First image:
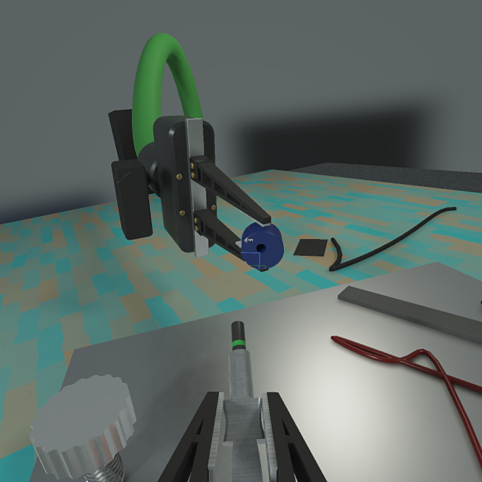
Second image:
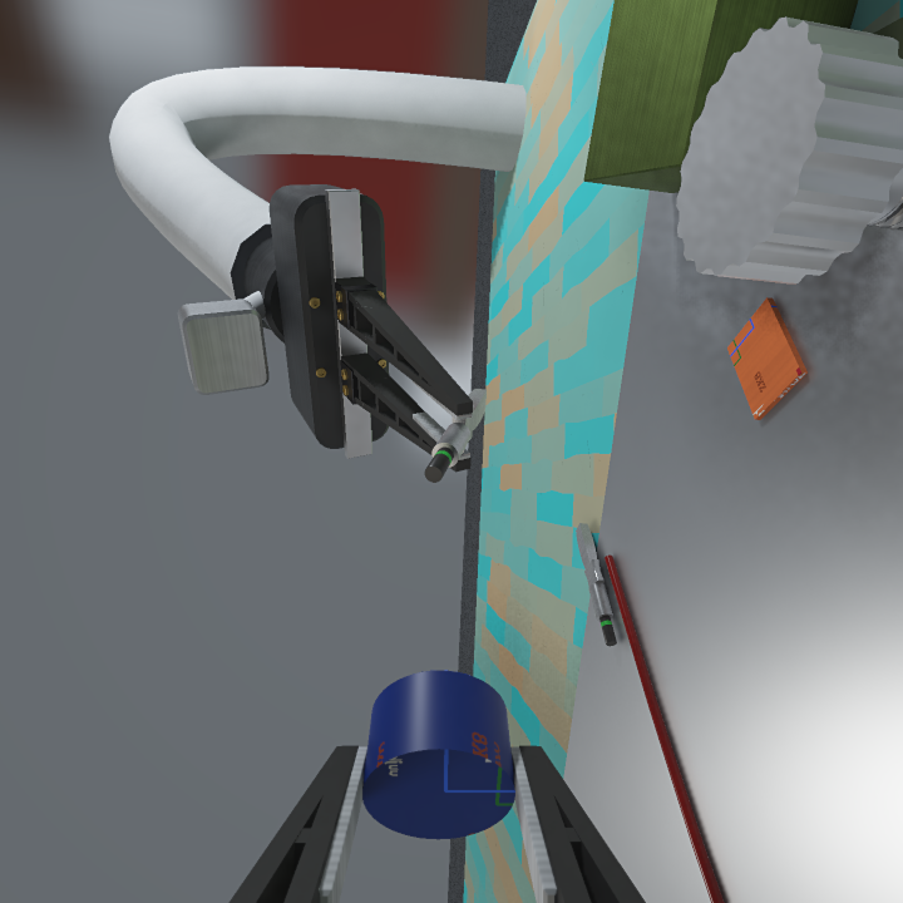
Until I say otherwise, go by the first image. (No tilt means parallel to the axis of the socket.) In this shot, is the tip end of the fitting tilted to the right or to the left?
It's tilted to the left.
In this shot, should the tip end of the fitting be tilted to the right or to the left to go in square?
It should be tilted to the right.
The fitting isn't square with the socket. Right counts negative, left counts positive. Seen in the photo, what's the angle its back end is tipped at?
-4.8°
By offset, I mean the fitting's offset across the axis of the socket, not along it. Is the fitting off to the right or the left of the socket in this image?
The left
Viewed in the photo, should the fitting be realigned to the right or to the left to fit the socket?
Right
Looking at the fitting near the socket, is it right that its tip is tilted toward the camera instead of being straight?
Yes
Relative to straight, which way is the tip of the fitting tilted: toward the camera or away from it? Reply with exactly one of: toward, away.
toward
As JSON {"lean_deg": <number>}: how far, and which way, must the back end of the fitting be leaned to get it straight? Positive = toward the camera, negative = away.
{"lean_deg": 14.6}
